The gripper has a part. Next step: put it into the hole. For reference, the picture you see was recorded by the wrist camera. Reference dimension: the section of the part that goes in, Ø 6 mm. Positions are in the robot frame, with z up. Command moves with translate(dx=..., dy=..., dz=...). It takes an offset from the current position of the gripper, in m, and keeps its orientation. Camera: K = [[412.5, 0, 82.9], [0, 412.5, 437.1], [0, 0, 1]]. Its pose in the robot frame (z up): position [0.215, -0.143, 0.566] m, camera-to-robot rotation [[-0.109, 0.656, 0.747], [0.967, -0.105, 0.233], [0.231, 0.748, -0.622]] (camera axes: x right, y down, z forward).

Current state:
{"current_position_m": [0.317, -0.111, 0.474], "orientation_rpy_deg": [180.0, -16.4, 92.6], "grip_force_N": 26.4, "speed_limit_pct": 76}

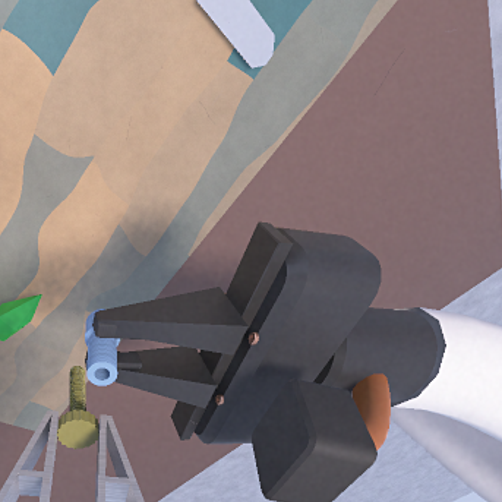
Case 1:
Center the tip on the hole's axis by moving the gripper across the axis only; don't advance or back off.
translate(dx=0.001, dy=0.010, dz=0.003)
